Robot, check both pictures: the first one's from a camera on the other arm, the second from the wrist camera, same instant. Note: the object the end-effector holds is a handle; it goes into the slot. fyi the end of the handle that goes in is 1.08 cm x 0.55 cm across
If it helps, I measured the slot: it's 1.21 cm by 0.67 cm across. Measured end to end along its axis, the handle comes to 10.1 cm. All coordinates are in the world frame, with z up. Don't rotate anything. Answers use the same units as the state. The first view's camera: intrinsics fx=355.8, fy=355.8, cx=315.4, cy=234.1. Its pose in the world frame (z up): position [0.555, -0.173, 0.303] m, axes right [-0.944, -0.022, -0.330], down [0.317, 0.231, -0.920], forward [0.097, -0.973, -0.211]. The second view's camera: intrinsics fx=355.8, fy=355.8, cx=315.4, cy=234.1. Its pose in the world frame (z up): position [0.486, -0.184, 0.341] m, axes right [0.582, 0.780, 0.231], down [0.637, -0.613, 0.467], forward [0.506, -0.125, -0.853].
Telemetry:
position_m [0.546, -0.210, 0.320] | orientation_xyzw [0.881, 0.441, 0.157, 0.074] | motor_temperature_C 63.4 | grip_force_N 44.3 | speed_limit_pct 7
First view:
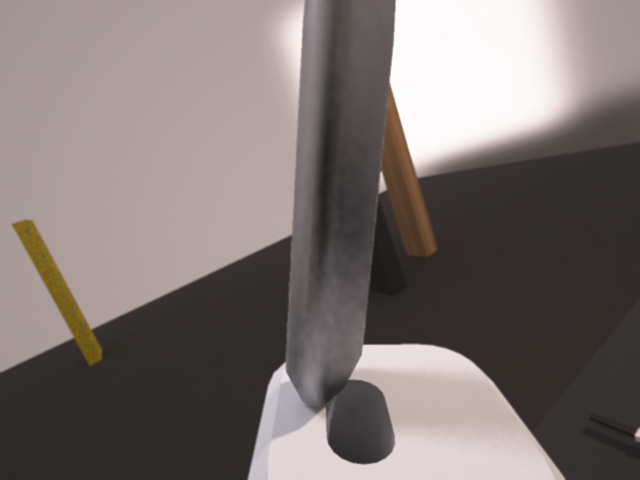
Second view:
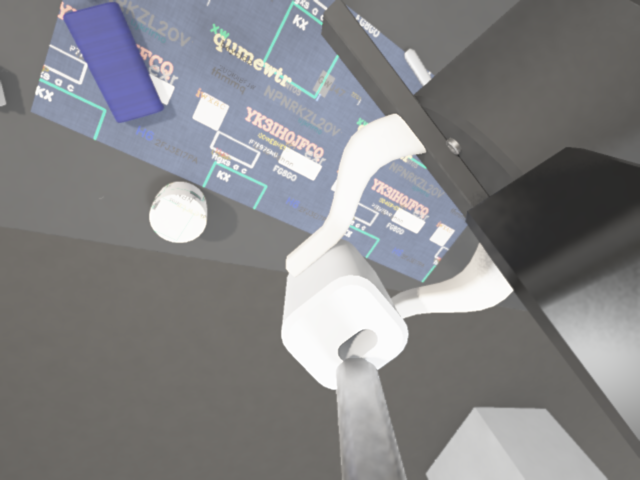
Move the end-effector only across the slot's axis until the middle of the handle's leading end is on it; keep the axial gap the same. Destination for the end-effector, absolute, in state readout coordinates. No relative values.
[0.543, -0.206, 0.319]

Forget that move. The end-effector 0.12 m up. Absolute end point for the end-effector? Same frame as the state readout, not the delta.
[0.546, -0.210, 0.440]

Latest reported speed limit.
7%
